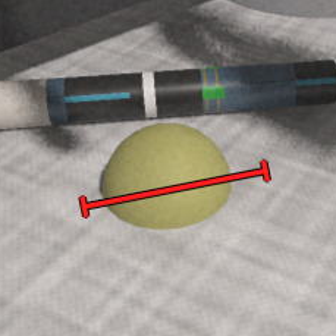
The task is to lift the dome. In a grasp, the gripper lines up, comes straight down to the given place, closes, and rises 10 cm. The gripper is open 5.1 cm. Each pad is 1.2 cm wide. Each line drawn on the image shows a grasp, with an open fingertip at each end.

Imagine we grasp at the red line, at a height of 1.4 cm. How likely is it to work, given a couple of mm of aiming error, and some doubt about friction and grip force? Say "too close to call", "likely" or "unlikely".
unlikely
